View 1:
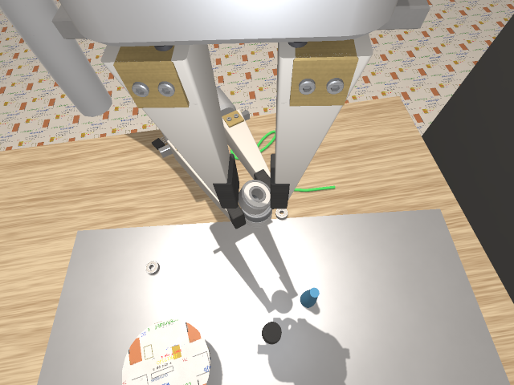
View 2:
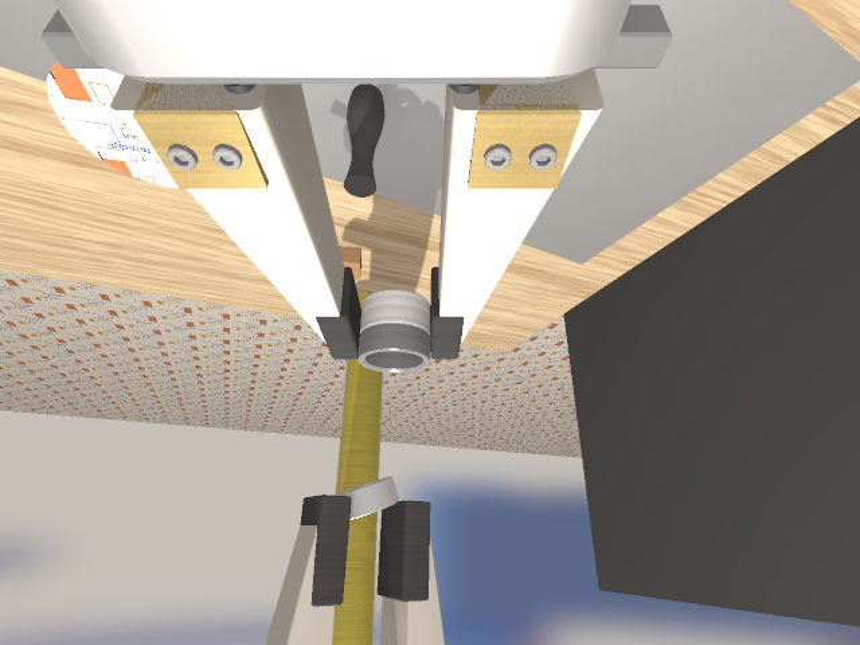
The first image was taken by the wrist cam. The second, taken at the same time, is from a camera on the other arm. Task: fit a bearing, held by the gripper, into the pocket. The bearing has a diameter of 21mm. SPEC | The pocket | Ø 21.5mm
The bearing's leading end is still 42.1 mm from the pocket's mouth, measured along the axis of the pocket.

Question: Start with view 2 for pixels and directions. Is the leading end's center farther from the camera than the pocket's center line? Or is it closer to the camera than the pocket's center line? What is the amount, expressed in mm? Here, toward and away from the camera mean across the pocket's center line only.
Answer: Farther, 15.5 mm
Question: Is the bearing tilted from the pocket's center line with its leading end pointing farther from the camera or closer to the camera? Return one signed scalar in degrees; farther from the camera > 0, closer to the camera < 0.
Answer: -8
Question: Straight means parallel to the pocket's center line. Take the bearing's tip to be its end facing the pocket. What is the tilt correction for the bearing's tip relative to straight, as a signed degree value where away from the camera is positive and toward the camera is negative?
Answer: +8°
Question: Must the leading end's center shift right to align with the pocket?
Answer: Yes
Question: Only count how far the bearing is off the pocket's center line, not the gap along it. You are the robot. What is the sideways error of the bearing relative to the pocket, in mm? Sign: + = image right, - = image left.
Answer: -8.6 mm
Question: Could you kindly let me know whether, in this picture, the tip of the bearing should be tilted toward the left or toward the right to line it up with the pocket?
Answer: The tip should be tilted toward the right.
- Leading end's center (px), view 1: [253, 200]
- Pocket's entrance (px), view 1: [256, 203]
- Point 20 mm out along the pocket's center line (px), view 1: [256, 191]
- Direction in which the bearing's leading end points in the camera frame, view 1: [-0.32, 0.42, 0.85]
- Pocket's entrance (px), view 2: [394, 362]
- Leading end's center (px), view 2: [364, 485]
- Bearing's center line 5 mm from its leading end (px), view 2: [368, 499]
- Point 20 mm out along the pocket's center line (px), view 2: [392, 416]
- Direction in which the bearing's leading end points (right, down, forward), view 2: [-0.30, -0.93, 0.20]
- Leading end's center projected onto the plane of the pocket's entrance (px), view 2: [371, 374]
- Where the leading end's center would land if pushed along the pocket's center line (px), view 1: [254, 223]
